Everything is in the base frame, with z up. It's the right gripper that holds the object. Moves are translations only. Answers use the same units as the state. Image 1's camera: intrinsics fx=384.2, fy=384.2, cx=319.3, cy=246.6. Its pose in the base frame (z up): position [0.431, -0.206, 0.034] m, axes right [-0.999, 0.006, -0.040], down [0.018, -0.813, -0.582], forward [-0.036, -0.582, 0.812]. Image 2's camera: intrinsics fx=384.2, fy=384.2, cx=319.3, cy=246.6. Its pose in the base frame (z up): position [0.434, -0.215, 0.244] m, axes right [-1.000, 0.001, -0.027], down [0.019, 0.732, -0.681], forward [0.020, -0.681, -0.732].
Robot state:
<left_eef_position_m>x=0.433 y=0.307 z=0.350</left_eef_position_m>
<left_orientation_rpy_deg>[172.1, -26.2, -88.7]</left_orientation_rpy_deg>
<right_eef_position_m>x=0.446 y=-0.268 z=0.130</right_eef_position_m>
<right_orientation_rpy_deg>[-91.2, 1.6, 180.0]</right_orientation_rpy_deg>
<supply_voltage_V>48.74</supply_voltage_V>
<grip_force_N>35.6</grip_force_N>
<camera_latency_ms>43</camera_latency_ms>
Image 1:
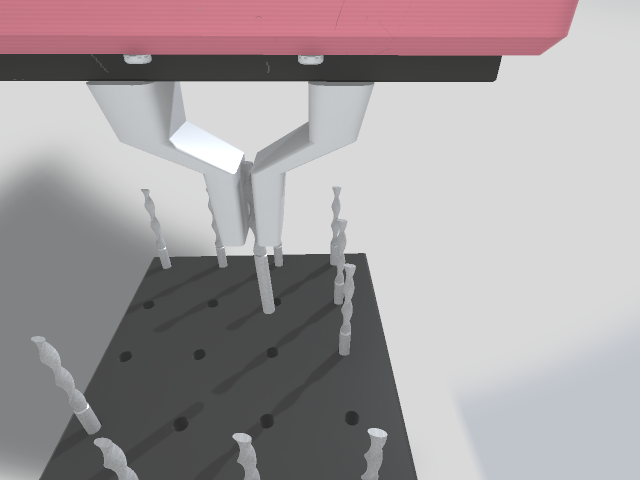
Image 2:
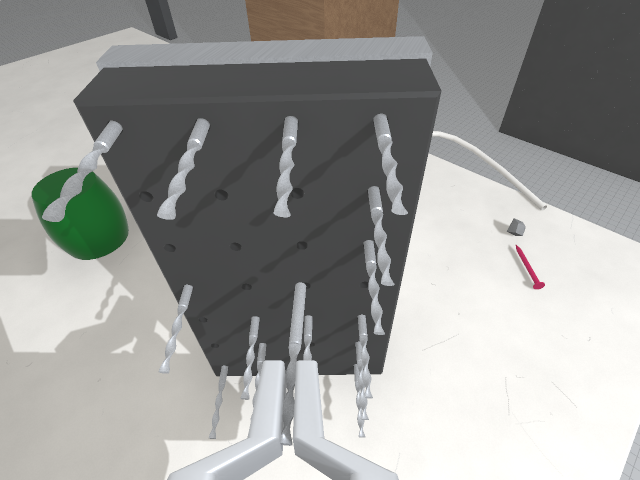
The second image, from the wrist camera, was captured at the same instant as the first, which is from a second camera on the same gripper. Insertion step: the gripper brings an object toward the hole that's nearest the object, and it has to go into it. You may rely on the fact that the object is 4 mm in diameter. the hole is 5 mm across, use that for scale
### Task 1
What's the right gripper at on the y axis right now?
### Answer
-0.268 m
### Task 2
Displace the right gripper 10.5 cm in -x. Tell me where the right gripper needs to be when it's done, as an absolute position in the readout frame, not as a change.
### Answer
x=0.341 y=-0.268 z=0.130
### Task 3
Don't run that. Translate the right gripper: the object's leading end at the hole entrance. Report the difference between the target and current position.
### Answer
x=0.000 y=-0.021 z=-0.001
